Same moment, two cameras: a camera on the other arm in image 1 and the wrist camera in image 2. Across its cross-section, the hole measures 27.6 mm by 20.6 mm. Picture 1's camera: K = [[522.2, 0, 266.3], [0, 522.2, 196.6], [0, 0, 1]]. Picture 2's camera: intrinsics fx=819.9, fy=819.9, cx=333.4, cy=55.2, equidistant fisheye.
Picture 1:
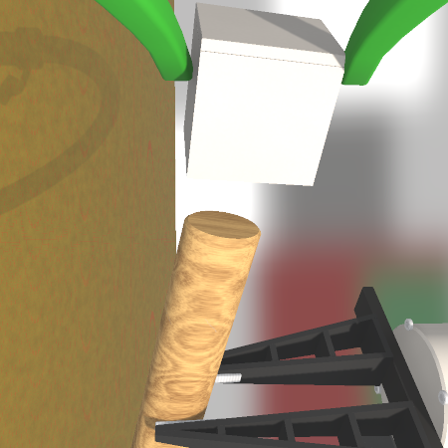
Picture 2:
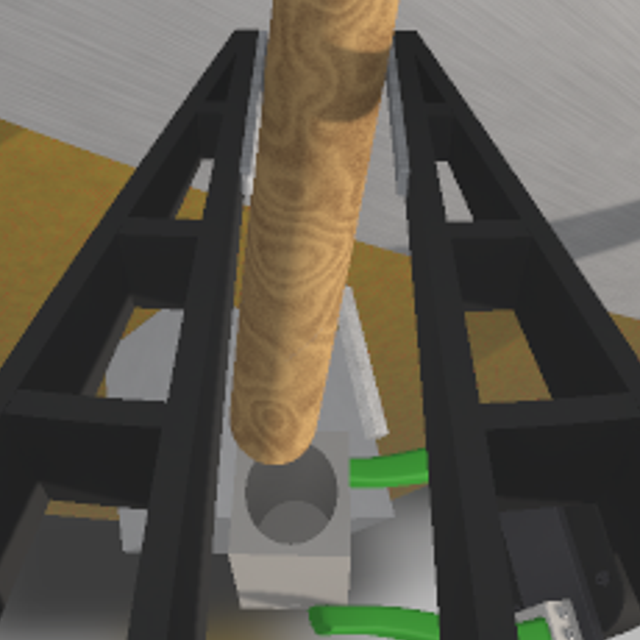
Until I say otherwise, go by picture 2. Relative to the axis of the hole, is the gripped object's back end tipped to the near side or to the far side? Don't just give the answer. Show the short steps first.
If it were straight, the gripped object would be seen about 33° from end-on
It's seen about 39° from end-on
Its back end leans 39 - 33 = 6° to the far side, so its leading end points to the near side
=> far side
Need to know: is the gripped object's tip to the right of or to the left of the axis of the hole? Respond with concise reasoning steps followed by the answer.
Leading end at (272, 419), hole at (291, 490)
Gap along the axis ≈ 26.8 mm
Pushed straight in, it lands at (278, 482)
Its miss has a component of 12.5 px left
Scale that way ≈ 4.49 px/mm
Offset = 12.5 / 4.49 = 2.8 mm
=> left
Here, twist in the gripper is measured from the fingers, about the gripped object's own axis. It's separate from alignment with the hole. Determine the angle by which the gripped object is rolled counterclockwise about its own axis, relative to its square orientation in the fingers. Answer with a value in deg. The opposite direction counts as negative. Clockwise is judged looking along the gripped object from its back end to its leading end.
-1
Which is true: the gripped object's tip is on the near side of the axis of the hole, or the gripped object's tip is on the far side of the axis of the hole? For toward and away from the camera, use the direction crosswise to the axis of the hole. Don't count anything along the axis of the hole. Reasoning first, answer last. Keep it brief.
Picture 2: leading end at (272, 419), hole at (291, 490)
Picture 1: leading end at (224, 224), hole at (245, 155)
Let g be the gap along the axis, d the offset away from picture 2's camera, and s the offset to the right in picture 2
s ≈ -2.8 mm
In picture 2 it looks 14.7 mm out along the axis: 0.47 g + 0.88 d + 0.01 s = 14.7
In picture 1 it looks 21.9 mm out along the axis: 0.86 g + 0.06 d + 0.5 s = 21.9
Solving: g = 26.9 mm, d = 2.4 mm
=> far side
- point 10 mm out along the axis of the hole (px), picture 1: (239, 185)
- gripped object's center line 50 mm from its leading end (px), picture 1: (191, 344)
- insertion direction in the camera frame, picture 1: [0.18, -0.81, -0.56]
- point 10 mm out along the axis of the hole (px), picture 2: (290, 469)
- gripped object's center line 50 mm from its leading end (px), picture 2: (301, 225)
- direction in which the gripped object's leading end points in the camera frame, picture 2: [-0.14, 0.90, 0.42]
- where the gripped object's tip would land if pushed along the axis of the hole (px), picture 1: (236, 149)
